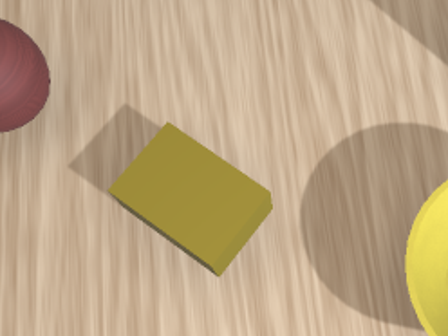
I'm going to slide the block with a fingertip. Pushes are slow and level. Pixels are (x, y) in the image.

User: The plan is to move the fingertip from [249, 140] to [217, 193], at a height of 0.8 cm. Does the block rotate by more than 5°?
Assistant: Yes.
